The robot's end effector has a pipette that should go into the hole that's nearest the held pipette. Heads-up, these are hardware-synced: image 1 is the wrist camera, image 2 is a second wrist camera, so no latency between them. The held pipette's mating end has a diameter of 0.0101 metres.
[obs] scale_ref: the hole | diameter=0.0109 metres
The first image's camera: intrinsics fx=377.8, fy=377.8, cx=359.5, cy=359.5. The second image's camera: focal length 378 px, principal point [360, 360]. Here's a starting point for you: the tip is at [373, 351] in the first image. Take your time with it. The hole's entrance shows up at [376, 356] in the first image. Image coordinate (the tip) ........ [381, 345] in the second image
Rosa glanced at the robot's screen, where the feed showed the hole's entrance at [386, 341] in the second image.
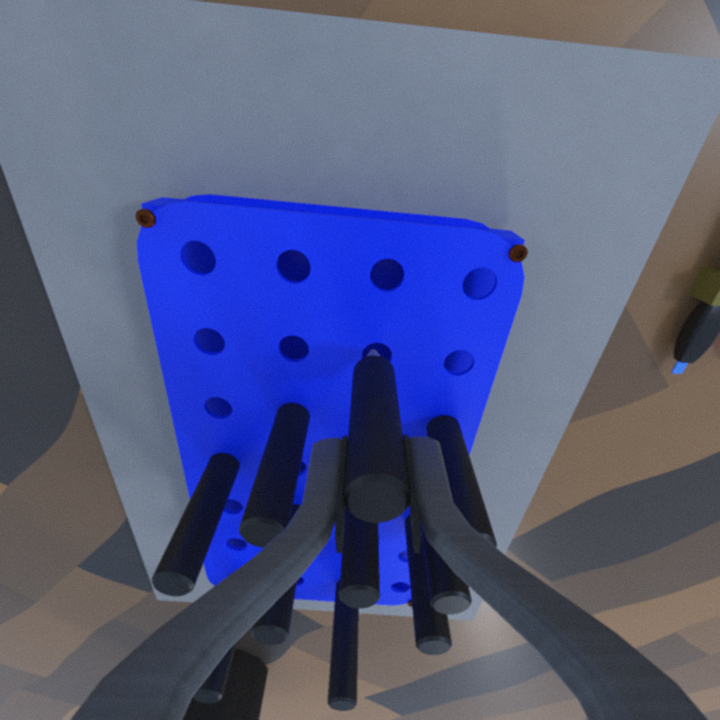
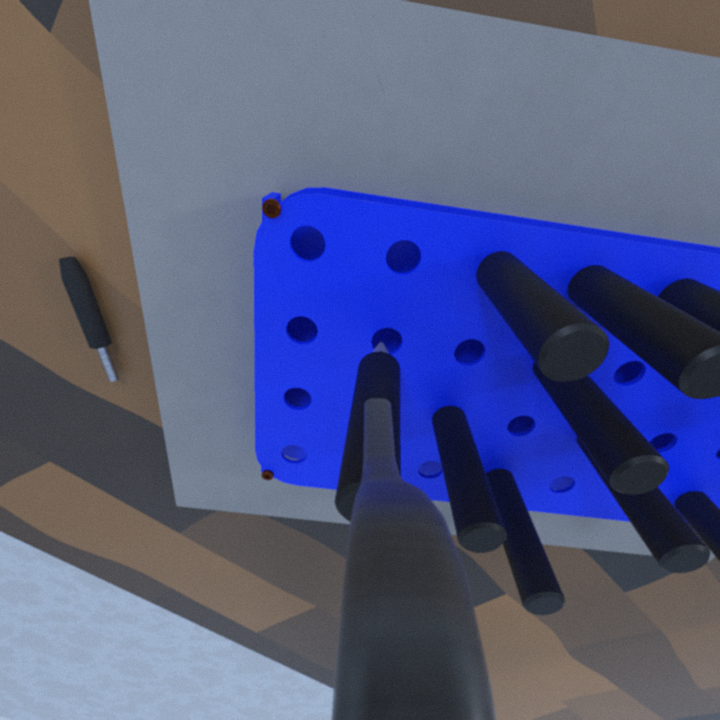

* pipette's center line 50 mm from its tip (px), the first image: [375, 444]
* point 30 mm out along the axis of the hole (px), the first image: [378, 409]
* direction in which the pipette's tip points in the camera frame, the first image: [0.02, -0.45, 0.89]
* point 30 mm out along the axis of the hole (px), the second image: [391, 392]
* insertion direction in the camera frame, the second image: [0.02, -0.52, 0.86]
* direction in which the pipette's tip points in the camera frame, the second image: [0.09, -0.51, 0.85]
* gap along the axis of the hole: 0.0002 m
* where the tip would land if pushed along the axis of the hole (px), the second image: [381, 344]
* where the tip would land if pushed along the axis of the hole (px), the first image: [373, 351]
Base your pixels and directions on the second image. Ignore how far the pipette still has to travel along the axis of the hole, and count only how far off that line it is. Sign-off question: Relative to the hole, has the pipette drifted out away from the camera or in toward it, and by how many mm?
Out away from the camera, 1.0 mm
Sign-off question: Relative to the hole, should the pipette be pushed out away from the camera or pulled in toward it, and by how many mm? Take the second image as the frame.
In toward the camera, 1.0 mm
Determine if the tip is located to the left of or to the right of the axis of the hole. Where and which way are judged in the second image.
left
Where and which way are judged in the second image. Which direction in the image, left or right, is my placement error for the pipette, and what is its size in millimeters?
Left, 2.0 mm
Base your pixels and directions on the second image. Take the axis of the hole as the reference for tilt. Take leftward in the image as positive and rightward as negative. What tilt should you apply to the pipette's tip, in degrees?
4°
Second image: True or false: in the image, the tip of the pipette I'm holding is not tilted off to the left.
True
